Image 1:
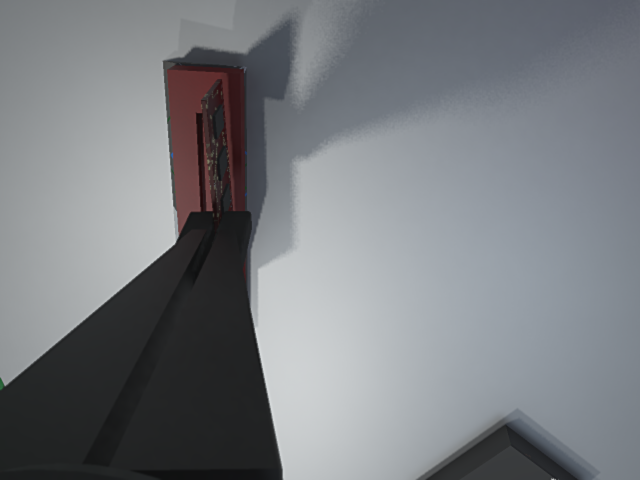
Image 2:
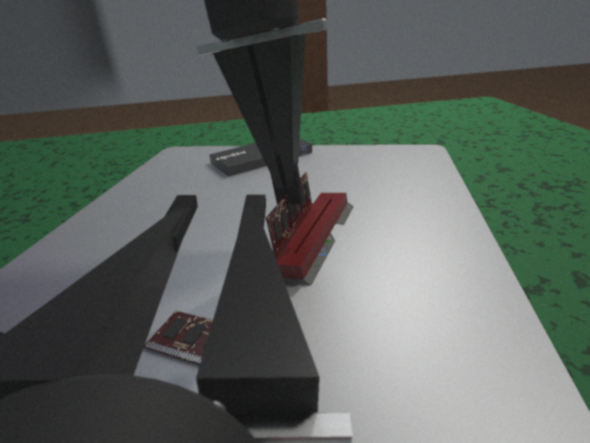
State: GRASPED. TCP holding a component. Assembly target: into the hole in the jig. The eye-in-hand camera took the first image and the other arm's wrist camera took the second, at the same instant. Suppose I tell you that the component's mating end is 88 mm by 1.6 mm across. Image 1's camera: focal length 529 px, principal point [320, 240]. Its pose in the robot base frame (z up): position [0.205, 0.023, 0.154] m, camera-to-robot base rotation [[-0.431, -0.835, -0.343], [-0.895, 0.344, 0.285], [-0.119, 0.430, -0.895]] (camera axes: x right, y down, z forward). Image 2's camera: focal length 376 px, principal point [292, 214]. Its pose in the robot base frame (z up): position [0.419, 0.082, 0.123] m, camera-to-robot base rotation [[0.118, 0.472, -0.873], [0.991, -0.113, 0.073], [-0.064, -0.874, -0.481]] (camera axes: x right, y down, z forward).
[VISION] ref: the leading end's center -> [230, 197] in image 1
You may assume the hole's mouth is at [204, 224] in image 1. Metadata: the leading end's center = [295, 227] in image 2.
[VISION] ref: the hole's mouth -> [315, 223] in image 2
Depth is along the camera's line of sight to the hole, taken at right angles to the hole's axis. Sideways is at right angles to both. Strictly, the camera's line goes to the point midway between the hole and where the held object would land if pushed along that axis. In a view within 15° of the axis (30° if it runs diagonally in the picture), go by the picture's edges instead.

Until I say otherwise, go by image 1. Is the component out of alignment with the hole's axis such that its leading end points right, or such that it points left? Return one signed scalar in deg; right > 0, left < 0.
-1
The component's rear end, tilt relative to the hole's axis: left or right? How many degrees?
Right, 1°
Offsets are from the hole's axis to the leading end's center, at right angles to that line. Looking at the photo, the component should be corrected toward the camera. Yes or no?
No
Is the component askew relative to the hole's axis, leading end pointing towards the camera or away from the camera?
Towards
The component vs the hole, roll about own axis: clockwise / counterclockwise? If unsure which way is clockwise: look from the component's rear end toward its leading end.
Counterclockwise
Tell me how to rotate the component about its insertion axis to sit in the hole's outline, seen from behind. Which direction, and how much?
Clockwise, 3 degrees
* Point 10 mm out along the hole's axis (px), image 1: [199, 235]
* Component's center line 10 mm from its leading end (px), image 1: [226, 208]
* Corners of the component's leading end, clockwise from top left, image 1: [218, 85], [222, 85], [240, 289], [236, 289]
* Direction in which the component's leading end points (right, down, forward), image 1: [-0.01, -0.47, 0.88]
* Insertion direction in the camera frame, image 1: [-0.01, -0.44, 0.90]
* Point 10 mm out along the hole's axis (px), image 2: [313, 212]
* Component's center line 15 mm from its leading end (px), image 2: [292, 210]
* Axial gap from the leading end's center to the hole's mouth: 3.3 mm
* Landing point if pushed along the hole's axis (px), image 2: [296, 231]
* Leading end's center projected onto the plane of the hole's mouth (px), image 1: [231, 194]
